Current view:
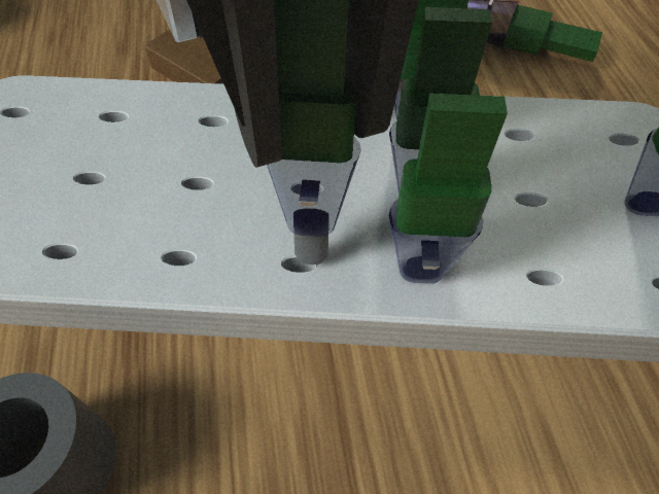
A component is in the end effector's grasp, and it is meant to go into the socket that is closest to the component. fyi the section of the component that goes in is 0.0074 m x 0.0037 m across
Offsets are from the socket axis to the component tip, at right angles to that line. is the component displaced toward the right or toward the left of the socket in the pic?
toward the right
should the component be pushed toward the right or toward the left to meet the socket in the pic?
toward the left
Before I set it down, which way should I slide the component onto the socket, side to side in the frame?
Left
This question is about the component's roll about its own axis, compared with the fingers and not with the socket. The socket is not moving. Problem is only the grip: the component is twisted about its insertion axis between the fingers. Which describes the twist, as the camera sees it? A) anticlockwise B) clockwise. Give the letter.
B
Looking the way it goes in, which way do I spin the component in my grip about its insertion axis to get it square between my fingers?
Counterclockwise
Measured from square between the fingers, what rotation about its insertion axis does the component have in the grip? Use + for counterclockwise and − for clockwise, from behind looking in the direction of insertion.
-25°
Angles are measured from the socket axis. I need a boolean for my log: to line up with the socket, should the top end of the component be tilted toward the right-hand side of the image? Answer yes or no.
no
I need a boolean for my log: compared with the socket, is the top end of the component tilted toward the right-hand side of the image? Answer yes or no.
yes
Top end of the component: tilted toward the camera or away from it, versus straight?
Away
